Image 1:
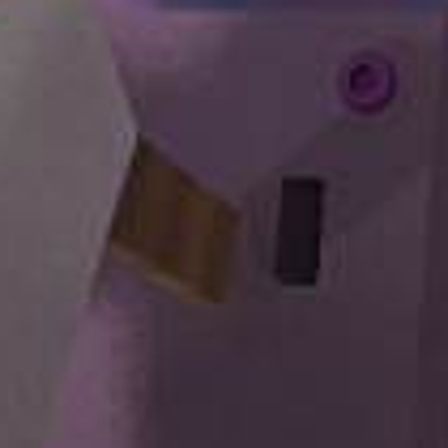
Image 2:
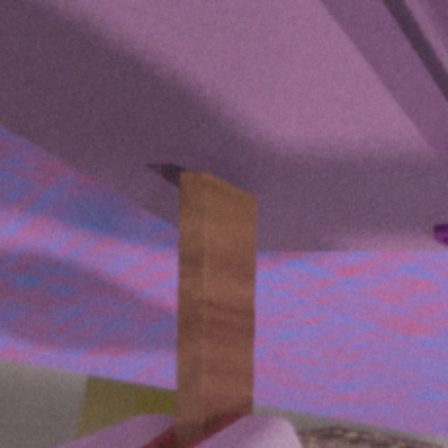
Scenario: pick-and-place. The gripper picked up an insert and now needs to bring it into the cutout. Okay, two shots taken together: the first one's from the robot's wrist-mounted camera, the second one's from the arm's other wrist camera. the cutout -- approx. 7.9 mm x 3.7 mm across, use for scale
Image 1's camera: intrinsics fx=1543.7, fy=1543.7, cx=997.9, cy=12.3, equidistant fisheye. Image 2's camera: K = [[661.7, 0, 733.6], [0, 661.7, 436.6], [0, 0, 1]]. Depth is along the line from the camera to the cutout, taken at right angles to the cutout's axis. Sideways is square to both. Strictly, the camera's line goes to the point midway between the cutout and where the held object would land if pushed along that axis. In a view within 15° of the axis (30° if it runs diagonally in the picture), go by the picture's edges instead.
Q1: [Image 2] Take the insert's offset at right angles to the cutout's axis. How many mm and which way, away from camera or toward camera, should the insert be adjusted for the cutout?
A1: 6 mm away from the camera.

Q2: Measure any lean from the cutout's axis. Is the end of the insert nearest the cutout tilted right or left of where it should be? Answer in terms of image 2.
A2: left

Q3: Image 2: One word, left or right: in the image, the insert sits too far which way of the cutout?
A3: right

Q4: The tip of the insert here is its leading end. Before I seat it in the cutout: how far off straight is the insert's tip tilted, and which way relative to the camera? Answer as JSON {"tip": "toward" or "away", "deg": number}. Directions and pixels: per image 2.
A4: {"tip": "toward", "deg": 7}

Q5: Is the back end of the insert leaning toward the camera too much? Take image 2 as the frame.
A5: No
